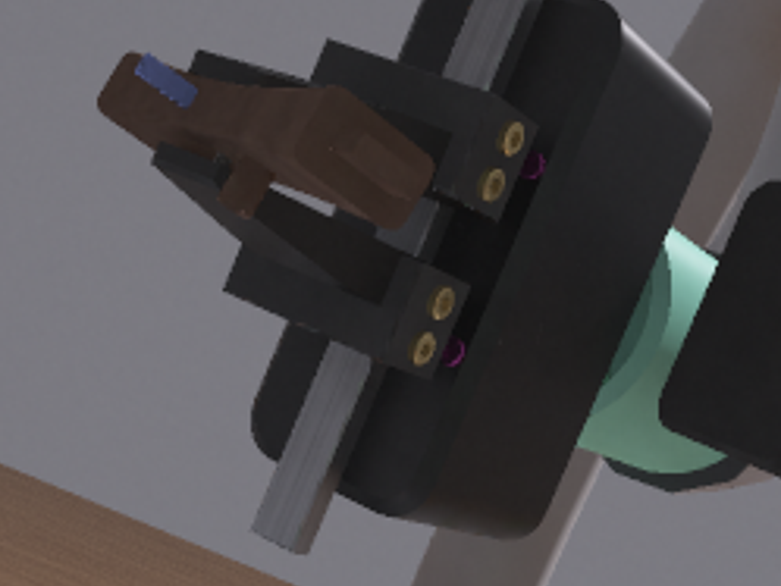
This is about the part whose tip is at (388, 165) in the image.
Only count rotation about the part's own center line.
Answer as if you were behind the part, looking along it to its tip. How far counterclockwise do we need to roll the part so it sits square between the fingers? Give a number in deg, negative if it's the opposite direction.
-10.2

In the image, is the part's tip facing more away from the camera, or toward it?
Toward

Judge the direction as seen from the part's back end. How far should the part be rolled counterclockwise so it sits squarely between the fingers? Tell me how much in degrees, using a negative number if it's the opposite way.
-10.2
